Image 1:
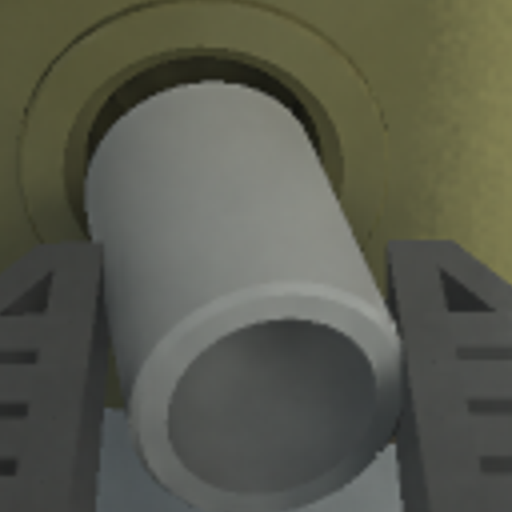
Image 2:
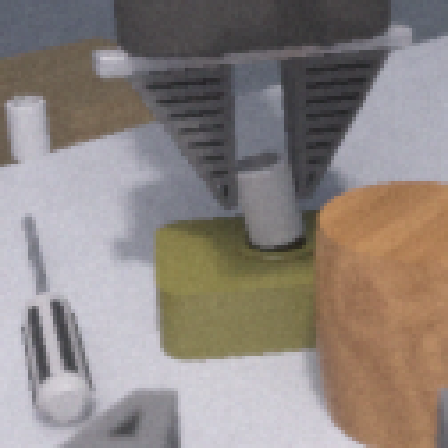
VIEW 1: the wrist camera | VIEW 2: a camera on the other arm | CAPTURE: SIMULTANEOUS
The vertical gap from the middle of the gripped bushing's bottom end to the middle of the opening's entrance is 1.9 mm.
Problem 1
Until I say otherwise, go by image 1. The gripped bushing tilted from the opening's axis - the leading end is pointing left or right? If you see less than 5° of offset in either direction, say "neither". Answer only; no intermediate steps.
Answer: Left

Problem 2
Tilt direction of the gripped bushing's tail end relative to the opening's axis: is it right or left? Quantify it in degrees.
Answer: Right, 11°
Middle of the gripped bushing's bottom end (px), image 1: (201, 185)
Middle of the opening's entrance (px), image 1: (203, 173)
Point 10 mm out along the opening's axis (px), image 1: (201, 244)
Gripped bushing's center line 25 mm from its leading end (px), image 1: (270, 398)
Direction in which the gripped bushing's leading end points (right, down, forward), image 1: [-0.18, -0.36, 0.92]
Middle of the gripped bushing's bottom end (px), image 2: (277, 233)
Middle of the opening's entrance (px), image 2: (277, 238)
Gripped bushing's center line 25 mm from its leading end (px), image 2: (260, 164)
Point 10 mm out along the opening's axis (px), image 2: (276, 210)
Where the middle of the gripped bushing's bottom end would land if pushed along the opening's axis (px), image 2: (277, 238)
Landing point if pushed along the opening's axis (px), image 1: (202, 173)

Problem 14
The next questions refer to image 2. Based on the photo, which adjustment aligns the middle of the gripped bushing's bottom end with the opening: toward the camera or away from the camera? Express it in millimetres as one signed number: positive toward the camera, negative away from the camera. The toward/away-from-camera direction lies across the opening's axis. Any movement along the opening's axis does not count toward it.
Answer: 0.0

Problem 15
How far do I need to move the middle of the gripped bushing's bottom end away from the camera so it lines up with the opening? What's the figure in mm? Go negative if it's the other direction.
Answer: 0.0
